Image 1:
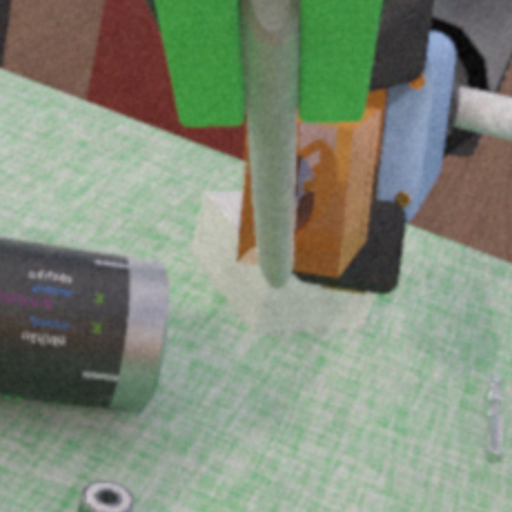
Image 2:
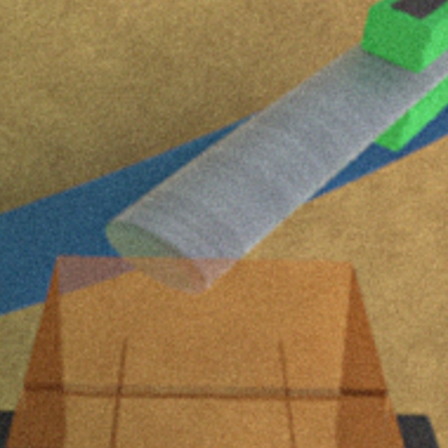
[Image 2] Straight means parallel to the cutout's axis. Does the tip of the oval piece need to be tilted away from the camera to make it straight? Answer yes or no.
no

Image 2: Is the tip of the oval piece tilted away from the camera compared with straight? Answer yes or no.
yes

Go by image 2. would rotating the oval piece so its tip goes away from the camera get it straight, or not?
no

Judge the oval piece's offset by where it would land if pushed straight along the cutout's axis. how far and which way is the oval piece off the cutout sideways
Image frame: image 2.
7 mm left

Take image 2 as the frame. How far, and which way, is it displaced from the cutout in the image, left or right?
7 mm left

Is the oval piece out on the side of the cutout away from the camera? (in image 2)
No

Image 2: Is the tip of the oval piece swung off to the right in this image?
No.

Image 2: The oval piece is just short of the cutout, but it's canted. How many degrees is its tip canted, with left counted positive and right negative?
+33°

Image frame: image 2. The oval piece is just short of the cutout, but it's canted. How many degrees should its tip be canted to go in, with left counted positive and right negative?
-33°
